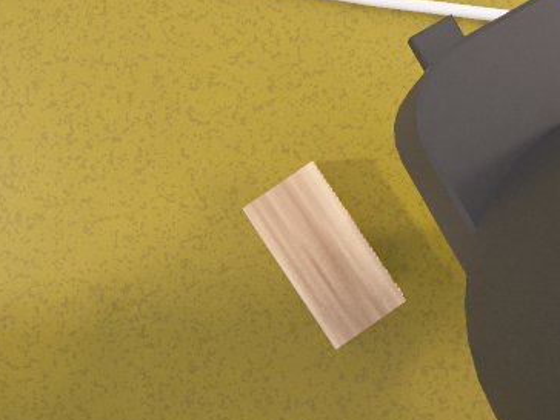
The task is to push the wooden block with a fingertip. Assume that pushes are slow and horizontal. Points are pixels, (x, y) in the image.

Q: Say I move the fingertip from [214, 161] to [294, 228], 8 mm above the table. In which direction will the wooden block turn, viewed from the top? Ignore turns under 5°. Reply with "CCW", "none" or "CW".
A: none
